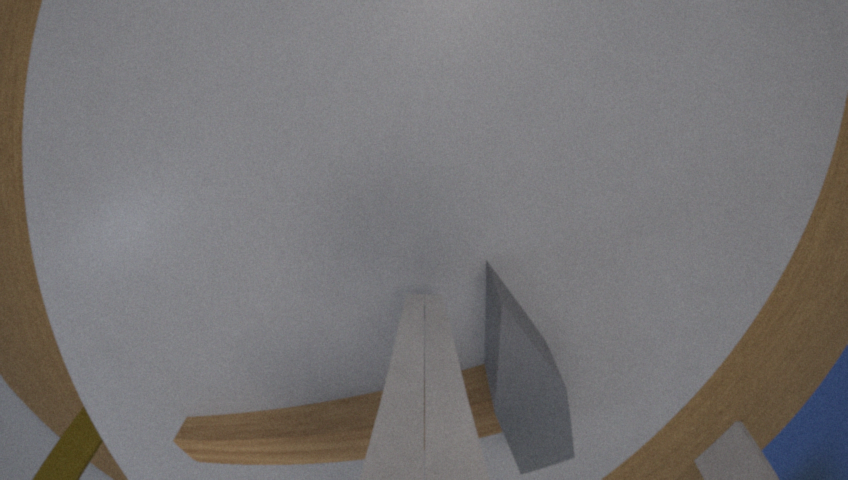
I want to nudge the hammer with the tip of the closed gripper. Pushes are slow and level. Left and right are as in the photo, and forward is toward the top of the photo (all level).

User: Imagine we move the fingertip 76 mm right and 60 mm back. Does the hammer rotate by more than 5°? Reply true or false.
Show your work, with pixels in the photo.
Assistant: The push goes from (424, 302) to (577, 397).
In the photo, it goes mostly right.
The center of mass is at (501, 406).
The push's line passes above the center of mass.
Pushing right, above the center of mass, turns it clockwise.
Answer: true

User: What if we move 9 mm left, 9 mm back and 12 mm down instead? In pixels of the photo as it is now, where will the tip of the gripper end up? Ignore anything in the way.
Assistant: (402, 303)

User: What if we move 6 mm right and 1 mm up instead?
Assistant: (441, 302)
